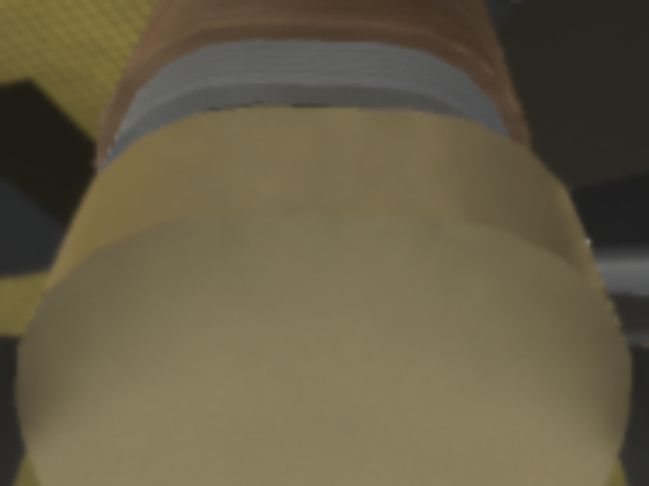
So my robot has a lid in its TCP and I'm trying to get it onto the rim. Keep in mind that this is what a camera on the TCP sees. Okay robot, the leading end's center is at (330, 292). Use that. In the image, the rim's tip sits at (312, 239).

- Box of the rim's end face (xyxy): [94, 83, 525, 371]
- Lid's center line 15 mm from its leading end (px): (328, 379)
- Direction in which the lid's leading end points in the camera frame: [-0.03, -0.48, 0.88]
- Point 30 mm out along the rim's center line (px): (303, 404)

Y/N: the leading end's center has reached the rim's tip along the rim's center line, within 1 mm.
No
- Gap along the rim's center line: 11 mm
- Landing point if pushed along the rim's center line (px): (331, 238)
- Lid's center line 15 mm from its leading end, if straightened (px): (328, 379)
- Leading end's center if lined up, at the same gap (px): (309, 293)

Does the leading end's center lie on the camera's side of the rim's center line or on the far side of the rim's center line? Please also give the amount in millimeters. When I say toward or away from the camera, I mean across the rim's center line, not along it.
0 mm

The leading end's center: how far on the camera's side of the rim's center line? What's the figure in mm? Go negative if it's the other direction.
0

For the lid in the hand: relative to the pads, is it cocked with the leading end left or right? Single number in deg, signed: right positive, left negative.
0.0
